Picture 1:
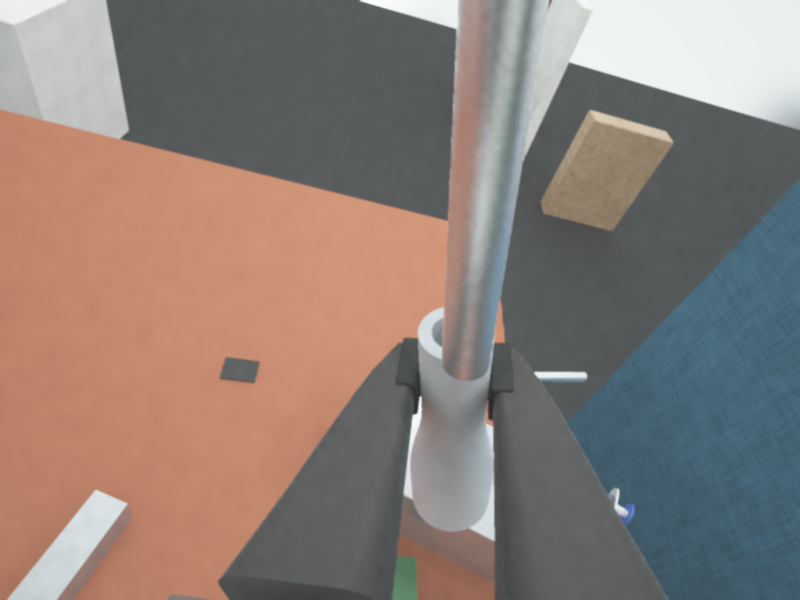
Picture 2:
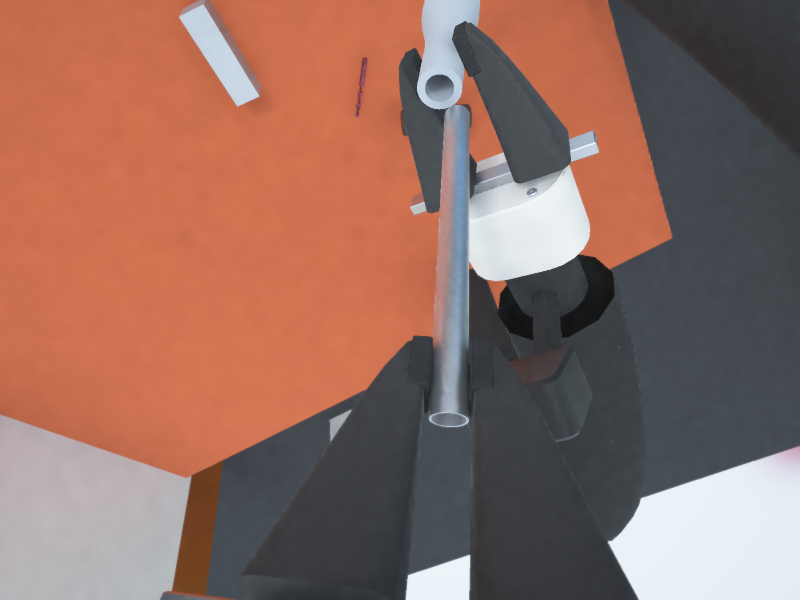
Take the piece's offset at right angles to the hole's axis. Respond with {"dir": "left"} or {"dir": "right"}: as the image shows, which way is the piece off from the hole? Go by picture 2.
{"dir": "right"}
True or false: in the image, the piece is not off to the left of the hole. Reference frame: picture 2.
True
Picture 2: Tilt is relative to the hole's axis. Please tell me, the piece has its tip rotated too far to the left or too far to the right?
Too far to the left.
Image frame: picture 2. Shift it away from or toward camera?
Toward
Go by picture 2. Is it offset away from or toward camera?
Away
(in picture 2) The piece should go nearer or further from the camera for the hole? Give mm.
Nearer, 8.8 mm.
